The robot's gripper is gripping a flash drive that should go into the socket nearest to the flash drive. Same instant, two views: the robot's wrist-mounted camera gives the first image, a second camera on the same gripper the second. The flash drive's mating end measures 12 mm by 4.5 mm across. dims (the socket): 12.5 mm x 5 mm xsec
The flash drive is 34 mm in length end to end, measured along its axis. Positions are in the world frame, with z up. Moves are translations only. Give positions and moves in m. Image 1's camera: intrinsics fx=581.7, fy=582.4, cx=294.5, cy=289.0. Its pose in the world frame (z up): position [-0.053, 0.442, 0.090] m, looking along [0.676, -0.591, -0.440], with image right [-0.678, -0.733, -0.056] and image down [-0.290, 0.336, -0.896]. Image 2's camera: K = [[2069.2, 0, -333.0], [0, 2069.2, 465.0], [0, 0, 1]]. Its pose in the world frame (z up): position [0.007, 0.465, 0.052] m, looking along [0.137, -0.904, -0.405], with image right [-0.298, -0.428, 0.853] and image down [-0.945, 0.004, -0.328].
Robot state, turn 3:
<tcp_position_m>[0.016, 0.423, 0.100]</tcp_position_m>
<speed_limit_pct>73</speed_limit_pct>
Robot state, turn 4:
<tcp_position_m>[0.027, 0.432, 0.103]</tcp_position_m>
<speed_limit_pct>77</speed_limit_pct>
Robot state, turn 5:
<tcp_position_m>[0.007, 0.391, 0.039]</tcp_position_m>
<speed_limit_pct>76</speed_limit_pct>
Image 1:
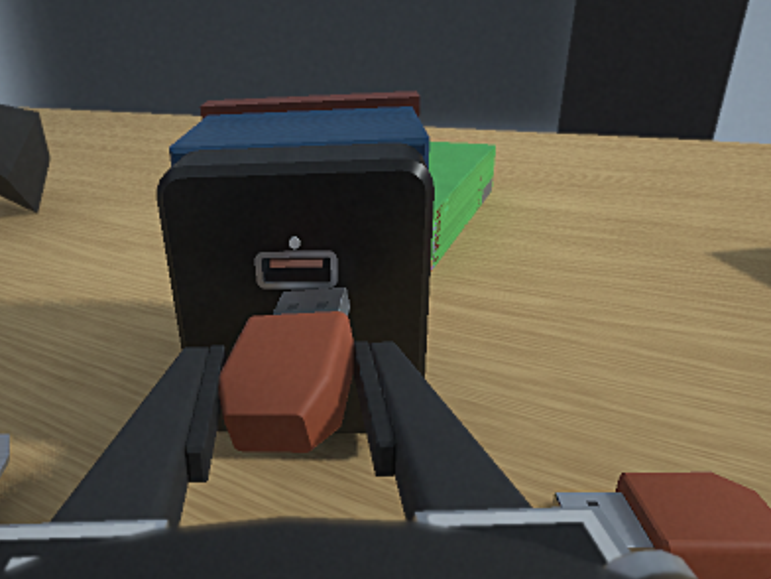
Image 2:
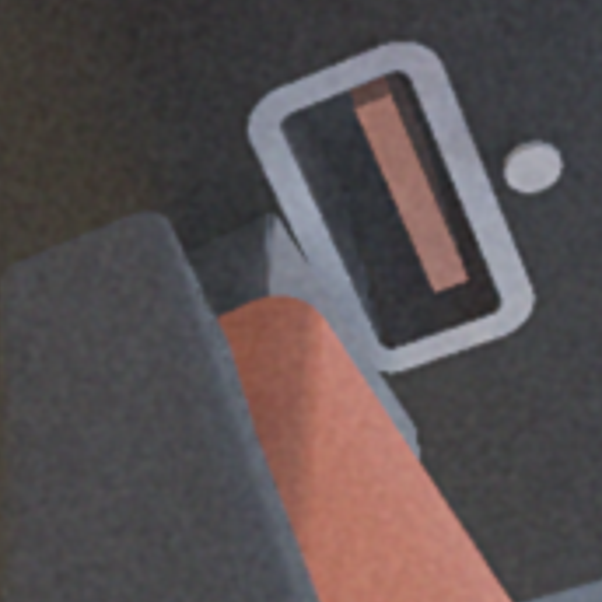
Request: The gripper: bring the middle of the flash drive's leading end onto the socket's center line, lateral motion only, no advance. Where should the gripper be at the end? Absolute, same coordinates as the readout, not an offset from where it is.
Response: [0.010, 0.393, 0.044]

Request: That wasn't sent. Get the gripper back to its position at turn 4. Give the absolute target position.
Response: [0.027, 0.432, 0.103]
